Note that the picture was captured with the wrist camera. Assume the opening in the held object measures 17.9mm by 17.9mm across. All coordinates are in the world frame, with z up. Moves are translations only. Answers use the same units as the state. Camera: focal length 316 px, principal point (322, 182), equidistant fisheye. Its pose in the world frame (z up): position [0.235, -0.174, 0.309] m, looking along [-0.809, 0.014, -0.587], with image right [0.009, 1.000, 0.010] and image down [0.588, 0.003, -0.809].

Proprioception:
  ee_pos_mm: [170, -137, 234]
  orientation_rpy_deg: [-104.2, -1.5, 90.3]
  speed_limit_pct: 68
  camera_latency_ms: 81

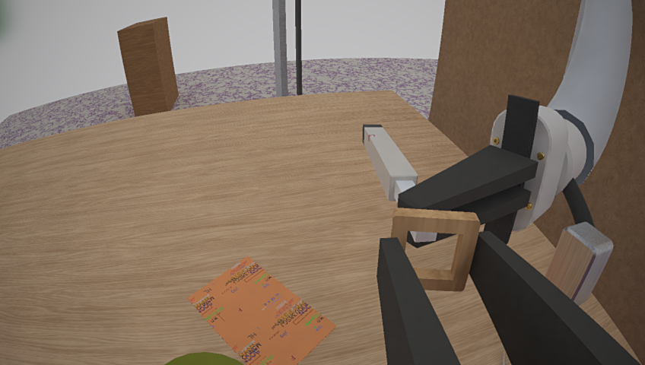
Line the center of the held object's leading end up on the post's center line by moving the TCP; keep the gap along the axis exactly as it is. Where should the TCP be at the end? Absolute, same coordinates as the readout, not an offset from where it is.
[172, -130, 226]
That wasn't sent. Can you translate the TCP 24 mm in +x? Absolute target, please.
[194, -137, 234]
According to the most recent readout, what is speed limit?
68%
